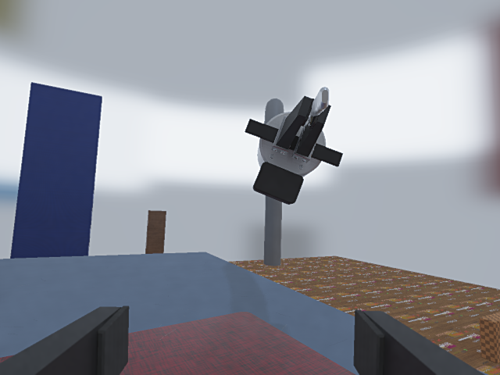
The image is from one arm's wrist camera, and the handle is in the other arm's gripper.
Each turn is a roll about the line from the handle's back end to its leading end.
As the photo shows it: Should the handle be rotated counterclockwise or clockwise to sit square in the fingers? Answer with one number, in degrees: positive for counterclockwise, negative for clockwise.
-21

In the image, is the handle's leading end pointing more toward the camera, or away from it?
toward
